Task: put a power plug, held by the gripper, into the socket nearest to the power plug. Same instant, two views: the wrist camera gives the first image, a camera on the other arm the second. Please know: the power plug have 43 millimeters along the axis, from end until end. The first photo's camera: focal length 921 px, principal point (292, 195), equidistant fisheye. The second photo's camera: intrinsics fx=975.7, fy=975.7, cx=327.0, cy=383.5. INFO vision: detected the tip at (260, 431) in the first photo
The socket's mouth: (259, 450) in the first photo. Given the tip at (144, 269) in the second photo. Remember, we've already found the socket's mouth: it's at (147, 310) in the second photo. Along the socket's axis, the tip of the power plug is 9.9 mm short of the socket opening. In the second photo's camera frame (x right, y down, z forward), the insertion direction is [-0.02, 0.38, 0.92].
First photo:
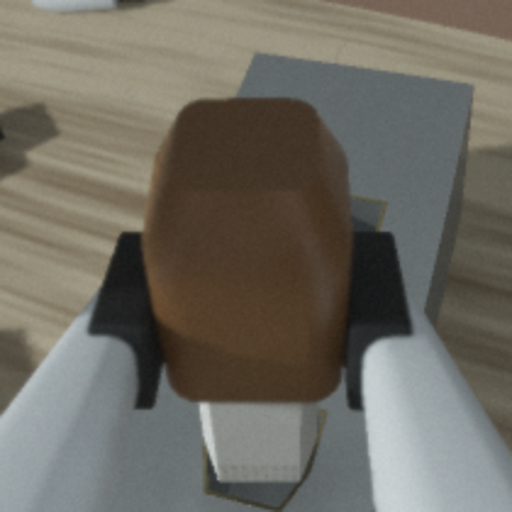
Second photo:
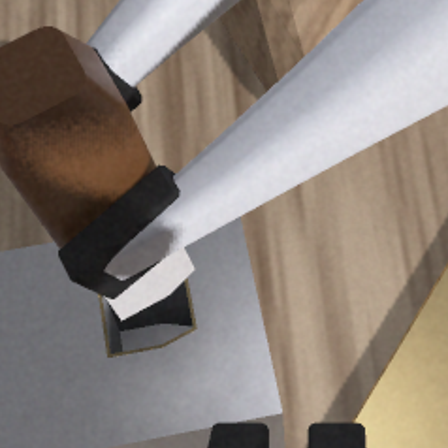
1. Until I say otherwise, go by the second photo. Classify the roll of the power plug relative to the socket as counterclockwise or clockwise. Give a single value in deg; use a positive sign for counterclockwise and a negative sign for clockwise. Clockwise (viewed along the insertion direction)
16
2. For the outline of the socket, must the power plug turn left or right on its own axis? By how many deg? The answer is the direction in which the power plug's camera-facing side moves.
Left, 16°
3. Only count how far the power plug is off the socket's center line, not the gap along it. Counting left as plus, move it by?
2 mm
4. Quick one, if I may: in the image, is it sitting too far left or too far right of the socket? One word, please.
right
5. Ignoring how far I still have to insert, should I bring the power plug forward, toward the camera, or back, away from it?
I should bring it forward.
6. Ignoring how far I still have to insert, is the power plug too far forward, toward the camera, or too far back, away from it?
It's too far back.
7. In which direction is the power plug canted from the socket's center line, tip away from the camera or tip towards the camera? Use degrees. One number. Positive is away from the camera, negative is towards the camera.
-3
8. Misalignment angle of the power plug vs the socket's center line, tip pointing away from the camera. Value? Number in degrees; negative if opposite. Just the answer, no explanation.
-3
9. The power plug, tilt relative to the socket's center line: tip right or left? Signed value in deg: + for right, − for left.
8
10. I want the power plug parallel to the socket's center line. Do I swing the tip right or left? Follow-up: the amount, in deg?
Left, 8°
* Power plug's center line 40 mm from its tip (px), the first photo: (247, 172)
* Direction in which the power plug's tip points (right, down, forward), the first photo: [0.00, 0.71, 0.71]
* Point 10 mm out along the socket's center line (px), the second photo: (137, 280)
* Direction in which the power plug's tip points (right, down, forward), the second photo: [0.12, 0.39, 0.91]
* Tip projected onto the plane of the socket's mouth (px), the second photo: (154, 299)
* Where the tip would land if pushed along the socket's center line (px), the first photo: (269, 463)
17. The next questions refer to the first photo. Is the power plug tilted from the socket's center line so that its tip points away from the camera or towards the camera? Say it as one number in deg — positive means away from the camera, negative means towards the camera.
-5
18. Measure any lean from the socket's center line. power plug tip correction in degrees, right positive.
6
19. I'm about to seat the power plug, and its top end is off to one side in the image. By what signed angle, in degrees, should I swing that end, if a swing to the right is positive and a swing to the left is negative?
-6°
